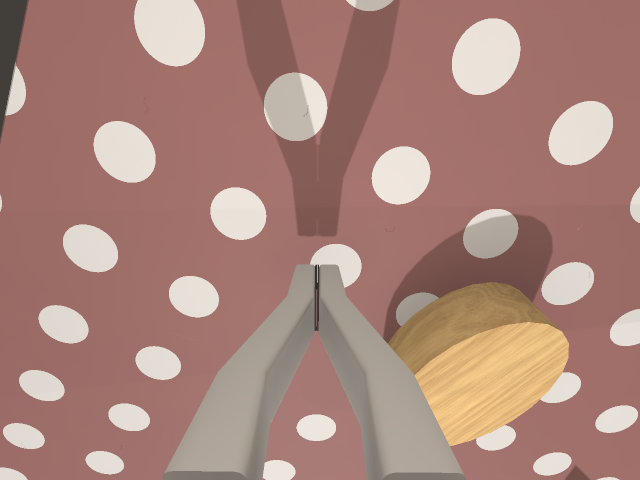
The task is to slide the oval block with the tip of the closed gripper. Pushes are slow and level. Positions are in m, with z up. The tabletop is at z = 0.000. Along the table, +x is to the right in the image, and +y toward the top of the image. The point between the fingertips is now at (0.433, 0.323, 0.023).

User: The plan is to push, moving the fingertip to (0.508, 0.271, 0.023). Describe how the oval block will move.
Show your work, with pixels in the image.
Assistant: The push goes from (317, 284) to (454, 366).
In the image, it goes mostly right.
The center of mass is at (460, 366). Projected to the push's height, it's at (463, 373).
The push's line passes through the center of mass.
Pushing right, through the center of mass, slides it with almost no turn.
Answer: It slides along with almost no turn.
